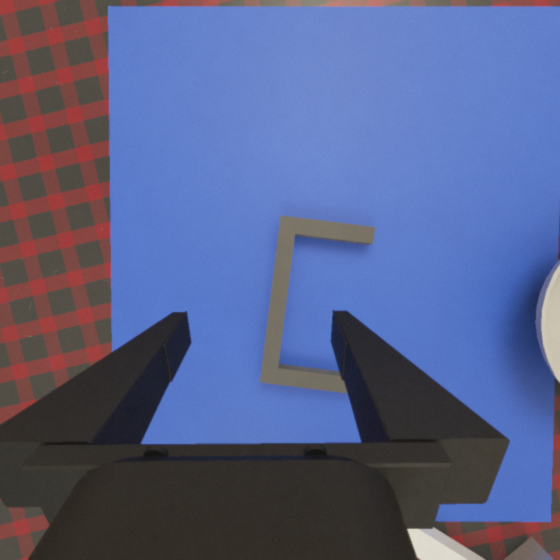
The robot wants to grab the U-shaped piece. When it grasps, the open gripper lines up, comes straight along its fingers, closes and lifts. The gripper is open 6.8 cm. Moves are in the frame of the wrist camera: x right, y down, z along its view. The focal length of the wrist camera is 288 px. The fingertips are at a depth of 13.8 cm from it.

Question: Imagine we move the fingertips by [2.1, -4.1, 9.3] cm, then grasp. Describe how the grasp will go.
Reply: The fingers miss it, and close on air.
